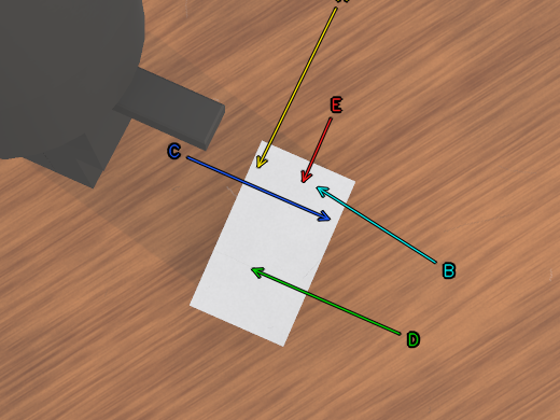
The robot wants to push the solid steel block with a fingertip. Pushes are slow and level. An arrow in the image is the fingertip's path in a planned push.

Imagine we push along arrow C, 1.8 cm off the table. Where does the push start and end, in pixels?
From (187, 157) to (328, 219)

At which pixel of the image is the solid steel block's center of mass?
(276, 241)

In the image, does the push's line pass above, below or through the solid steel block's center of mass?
Above it

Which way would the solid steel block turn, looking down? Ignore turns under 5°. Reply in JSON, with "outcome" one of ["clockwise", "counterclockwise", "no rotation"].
{"outcome": "clockwise"}
